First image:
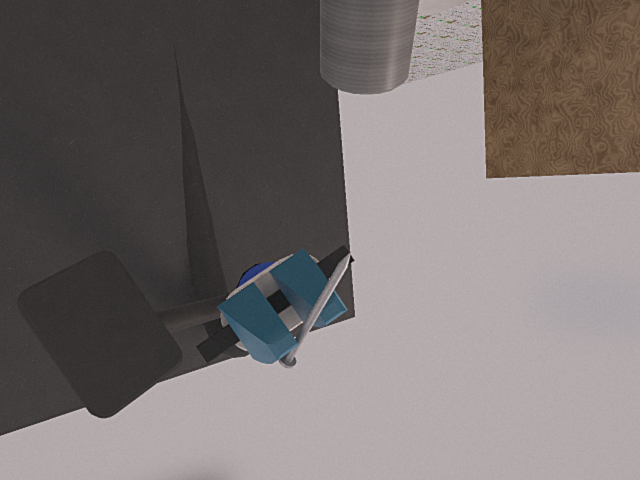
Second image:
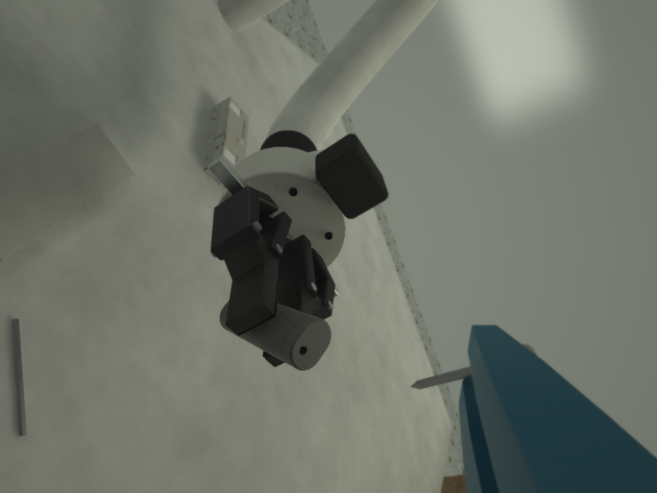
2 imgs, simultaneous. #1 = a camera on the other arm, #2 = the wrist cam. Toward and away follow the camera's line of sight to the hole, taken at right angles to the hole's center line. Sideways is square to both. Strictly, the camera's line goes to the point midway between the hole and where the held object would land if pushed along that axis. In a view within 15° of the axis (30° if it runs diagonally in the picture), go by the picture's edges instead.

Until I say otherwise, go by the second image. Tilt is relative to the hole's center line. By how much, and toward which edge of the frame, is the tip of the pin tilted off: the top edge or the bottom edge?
21° toward the bottom edge
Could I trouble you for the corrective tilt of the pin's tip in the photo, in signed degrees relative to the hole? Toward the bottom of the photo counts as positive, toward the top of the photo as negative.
-21°
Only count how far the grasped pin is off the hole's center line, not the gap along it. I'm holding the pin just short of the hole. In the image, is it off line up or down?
up
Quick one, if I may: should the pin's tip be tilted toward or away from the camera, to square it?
Toward
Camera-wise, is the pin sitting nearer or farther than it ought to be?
farther
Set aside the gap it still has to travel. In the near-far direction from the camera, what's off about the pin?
It's too far from the camera.
